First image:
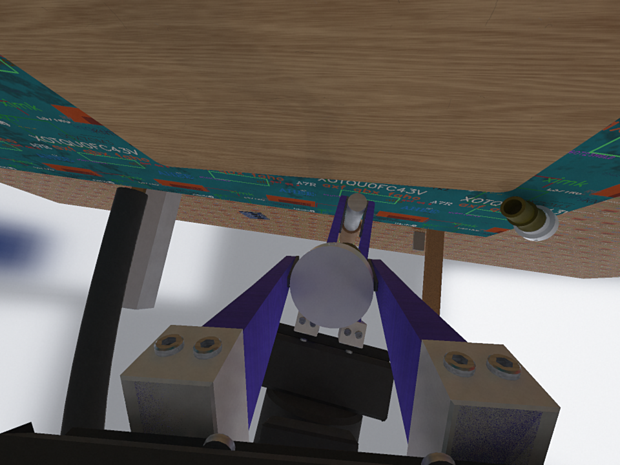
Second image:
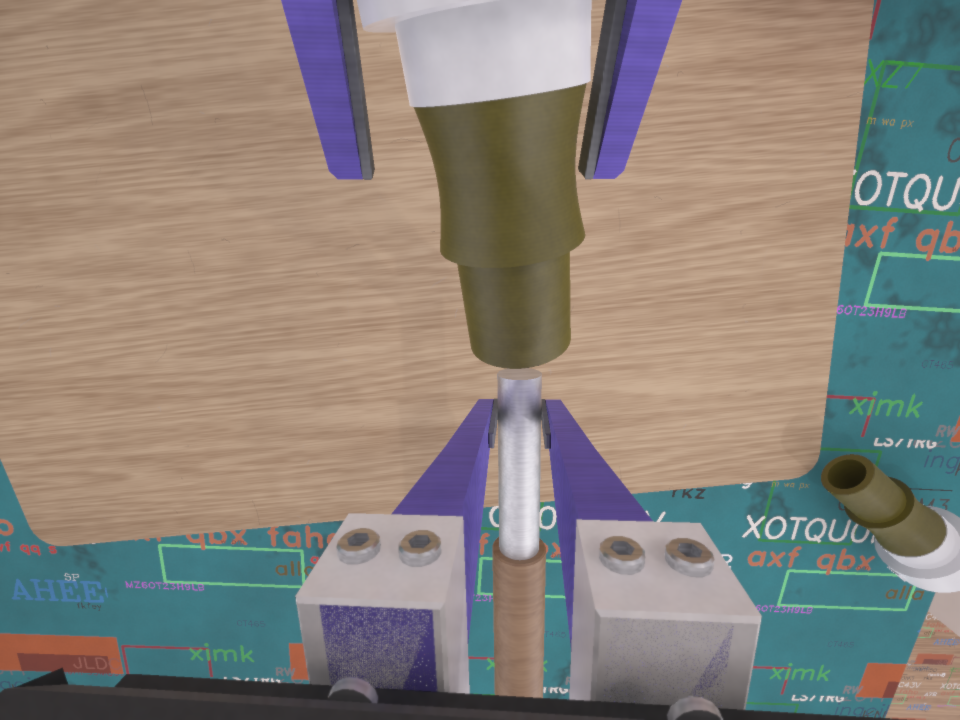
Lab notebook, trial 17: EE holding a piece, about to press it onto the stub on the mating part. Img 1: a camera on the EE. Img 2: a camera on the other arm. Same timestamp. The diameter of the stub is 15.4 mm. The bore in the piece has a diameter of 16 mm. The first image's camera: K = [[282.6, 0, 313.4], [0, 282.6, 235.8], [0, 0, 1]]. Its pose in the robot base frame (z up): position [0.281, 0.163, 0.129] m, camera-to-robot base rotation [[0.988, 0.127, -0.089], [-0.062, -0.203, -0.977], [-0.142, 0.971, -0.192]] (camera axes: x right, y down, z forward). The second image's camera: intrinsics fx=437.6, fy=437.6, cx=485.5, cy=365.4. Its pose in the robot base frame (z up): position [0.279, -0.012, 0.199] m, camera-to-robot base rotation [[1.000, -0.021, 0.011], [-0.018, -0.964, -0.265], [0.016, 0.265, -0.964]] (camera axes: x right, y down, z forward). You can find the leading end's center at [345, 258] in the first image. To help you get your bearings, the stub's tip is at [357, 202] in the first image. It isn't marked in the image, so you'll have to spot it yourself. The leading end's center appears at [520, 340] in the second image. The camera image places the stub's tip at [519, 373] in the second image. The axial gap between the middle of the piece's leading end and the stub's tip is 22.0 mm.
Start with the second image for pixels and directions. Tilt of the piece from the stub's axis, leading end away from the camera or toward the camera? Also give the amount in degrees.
away, 20 deg
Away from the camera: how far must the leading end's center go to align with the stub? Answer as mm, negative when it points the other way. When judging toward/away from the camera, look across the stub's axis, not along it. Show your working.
The second image: leading end at [520, 340], stub at [519, 373]
The first image: leading end at [345, 258], stub at [357, 202]
Let g be the gap along the axis, d the offset away from the second image's camera, and s the offset to the right in the second image
s ≈ 0.2 mm
In the second image it looks 7.4 mm out along the axis: 0.96 g + 0.28 d = 7.4
In the first image it looks -39.0 mm out along the axis: 0.33 g + 0.94 d + 0.05 s = -39.0
Solving: g = 22.1 mm, d = -49.2 mm
Final answer: 49.2
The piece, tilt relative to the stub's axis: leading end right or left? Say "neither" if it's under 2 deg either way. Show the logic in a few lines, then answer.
Leading end at [520, 340]
50 mm back along its center line: [496, 73]
If it were straight, that would be at [520, 87]
The difference has a component of 21.9 px left
At about 5.7 px/mm, that's 21.9 / 5.7 = 3.8 mm
Its rear end leans asin(3.8 / 50) = 4° that way, so its leading end points right
Final answer: right
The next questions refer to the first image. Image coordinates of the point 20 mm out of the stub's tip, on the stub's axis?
[359, 193]
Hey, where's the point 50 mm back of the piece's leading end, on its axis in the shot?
[336, 276]
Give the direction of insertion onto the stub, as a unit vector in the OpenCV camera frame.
[0.06, 0.20, 0.98]
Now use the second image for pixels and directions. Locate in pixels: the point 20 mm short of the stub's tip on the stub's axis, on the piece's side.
[519, 315]
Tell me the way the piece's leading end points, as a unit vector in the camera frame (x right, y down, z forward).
[0.12, 0.82, 0.57]
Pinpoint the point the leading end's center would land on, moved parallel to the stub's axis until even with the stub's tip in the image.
[519, 431]
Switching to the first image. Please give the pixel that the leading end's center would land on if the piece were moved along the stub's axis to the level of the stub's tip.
[344, 261]
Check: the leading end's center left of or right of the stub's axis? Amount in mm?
left, 11.2 mm
